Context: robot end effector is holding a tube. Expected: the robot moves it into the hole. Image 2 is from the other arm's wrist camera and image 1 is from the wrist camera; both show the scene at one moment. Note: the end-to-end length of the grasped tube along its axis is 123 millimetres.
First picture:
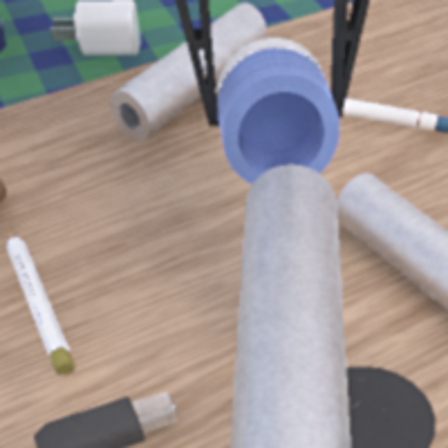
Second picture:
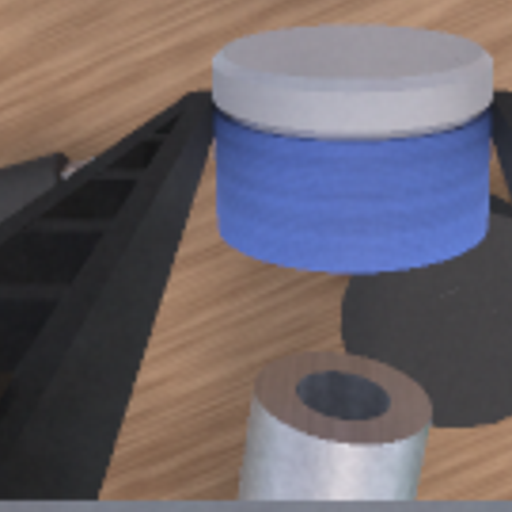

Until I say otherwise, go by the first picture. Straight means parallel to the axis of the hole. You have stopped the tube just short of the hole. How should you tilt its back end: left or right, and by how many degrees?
Right, 8.6°
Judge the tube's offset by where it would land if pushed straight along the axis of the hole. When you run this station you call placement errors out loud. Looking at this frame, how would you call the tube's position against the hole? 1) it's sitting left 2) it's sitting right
1
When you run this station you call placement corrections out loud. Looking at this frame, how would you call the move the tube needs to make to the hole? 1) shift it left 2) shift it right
2
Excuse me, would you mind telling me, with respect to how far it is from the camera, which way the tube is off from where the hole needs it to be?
Too far from the camera
